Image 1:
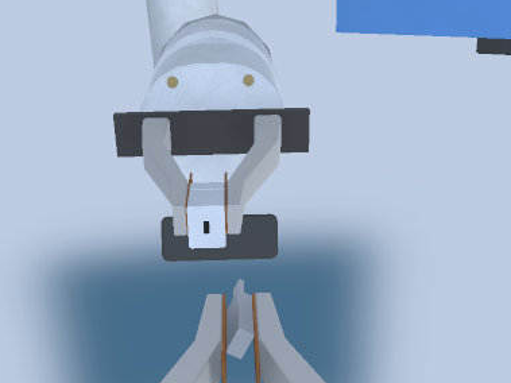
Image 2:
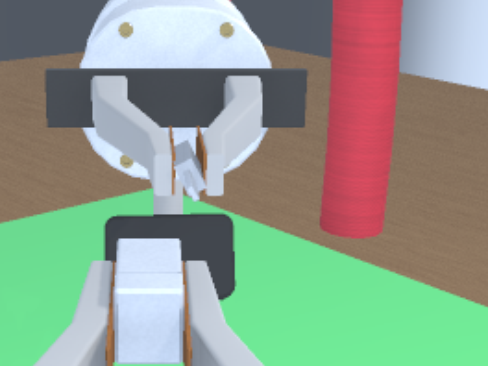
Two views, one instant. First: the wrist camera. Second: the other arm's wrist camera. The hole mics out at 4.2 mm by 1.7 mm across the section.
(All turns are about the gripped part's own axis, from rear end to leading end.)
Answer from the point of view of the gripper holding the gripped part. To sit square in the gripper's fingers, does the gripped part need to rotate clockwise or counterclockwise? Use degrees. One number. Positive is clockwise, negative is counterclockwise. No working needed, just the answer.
-28
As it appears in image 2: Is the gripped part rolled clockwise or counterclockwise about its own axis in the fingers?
counterclockwise
